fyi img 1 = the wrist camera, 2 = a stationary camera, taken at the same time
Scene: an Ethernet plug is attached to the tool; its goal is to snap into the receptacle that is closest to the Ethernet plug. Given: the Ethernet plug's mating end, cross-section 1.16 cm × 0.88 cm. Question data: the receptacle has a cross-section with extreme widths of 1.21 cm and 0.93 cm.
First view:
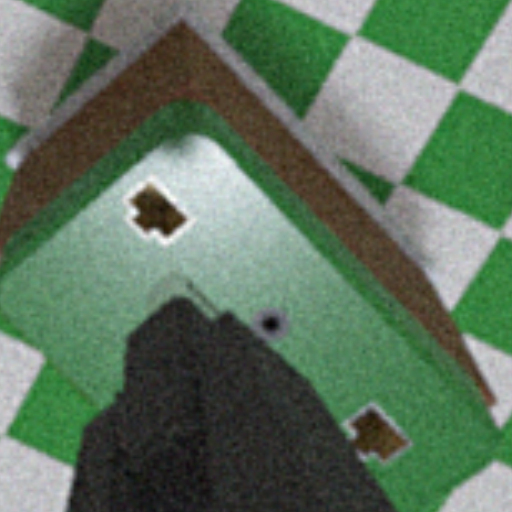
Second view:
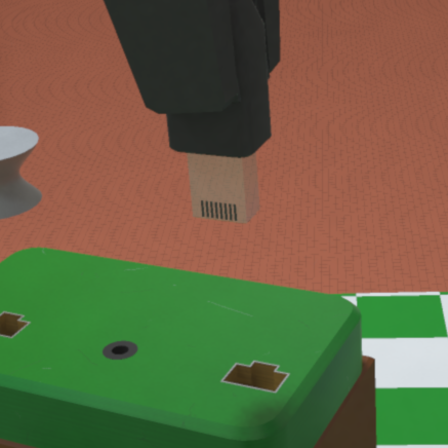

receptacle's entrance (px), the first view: (158, 210)
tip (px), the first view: (186, 303)
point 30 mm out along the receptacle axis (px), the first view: (158, 282)
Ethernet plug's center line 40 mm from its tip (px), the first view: (200, 464)
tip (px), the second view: (226, 214)
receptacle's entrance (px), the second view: (255, 377)
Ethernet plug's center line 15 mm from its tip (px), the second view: (220, 143)
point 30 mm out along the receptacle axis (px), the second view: (247, 251)
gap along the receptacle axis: 40 mm
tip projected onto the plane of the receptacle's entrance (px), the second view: (238, 386)
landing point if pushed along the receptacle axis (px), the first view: (181, 203)

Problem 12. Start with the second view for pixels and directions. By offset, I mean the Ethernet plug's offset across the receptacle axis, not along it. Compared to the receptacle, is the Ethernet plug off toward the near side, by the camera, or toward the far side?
Toward the near side, 3 mm.

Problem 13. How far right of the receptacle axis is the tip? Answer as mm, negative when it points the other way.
-4

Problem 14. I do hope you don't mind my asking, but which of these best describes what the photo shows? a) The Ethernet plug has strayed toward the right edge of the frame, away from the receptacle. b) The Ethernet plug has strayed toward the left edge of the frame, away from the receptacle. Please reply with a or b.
b

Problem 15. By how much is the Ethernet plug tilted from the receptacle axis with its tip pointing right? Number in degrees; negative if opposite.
0.6
